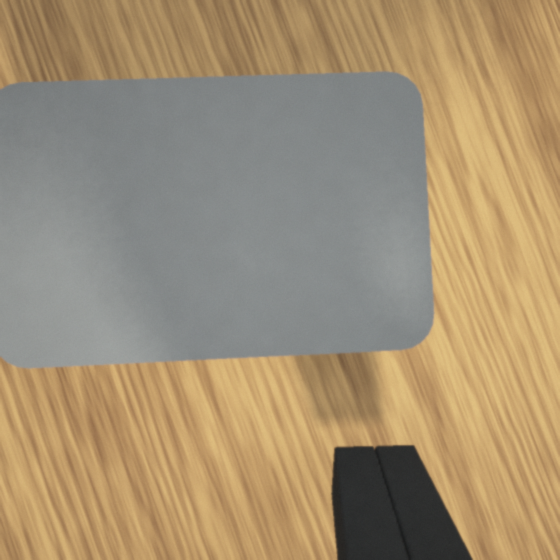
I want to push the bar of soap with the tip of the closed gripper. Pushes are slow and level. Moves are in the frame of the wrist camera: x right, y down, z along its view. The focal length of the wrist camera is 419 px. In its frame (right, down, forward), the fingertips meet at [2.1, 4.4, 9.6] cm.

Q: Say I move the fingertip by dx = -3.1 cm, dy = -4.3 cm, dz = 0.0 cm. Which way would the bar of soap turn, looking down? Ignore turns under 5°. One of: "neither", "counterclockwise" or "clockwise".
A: neither

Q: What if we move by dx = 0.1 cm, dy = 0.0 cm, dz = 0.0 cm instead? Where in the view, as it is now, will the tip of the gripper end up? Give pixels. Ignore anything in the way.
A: [378, 470]
